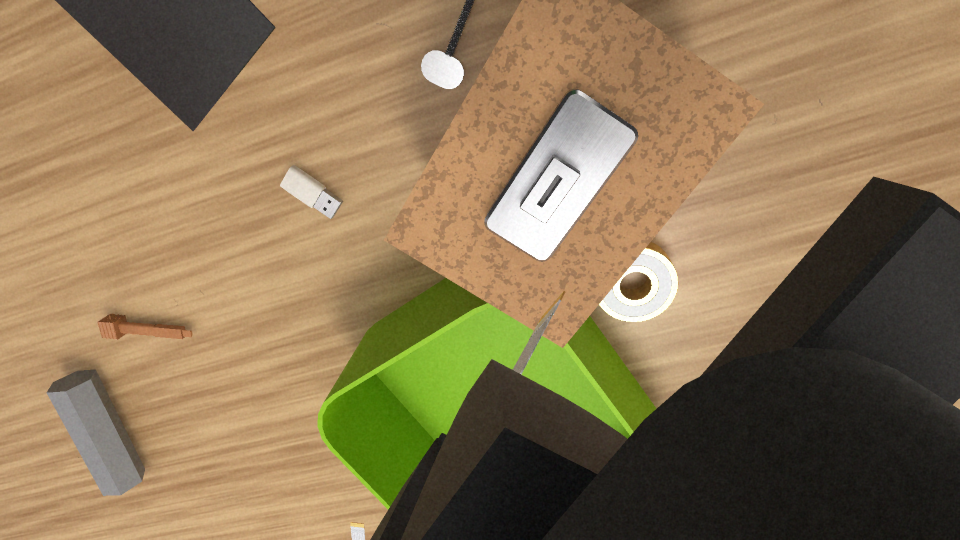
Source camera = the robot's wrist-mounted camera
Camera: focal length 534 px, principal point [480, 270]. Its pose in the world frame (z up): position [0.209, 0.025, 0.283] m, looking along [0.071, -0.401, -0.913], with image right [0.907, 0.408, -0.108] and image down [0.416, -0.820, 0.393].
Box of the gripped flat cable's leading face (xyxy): [541, 290, 565, 318]
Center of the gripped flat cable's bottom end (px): [553, 304]
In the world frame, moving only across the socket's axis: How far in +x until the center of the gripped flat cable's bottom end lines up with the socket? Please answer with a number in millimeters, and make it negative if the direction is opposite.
-6
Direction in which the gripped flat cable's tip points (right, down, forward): [0.39, -0.47, 0.79]
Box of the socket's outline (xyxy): [537, 175, 561, 206]
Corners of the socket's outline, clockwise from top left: [557, 175], [561, 178], [541, 206], [537, 204]
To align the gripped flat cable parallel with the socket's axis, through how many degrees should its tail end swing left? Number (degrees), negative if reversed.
-17
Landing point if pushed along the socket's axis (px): [550, 227]
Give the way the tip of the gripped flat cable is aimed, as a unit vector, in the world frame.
[0.22, 0.23, -0.95]
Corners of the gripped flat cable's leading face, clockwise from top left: [564, 290], [565, 291], [543, 318], [541, 316]
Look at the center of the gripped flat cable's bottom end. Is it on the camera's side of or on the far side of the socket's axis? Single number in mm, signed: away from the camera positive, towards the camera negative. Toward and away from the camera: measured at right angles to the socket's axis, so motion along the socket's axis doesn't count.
13
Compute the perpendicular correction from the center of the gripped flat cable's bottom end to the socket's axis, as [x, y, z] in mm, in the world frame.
[-6.1, 11.3, 0.0]
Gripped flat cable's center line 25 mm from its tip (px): [519, 366]
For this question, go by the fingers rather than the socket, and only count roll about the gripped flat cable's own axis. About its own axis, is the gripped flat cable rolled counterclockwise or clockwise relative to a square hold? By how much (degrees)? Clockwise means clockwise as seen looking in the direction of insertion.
Clockwise, 3°
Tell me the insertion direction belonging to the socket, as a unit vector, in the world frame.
[0.00, 0.00, -1.00]
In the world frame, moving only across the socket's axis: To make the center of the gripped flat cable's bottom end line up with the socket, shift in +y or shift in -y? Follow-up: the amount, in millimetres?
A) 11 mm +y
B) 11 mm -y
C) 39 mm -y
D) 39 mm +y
A
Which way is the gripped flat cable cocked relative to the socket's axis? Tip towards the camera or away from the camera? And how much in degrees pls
Towards, 6°
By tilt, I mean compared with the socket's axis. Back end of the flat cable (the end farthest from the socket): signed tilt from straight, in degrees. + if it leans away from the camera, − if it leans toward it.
6°
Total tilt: 18°
